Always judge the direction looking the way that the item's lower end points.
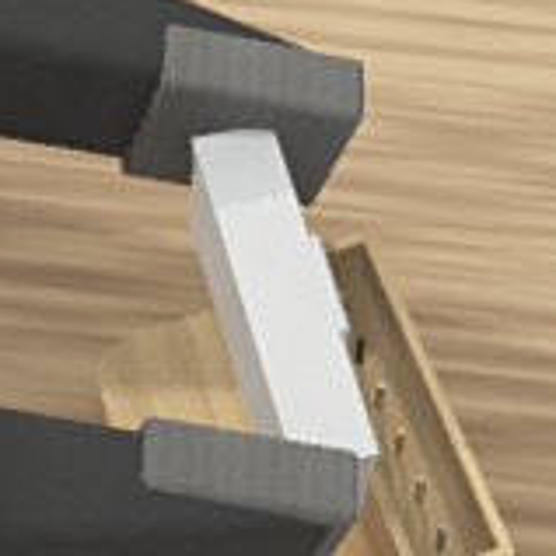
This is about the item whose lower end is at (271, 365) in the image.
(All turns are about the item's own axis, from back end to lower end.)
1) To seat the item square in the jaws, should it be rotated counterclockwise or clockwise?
Clockwise
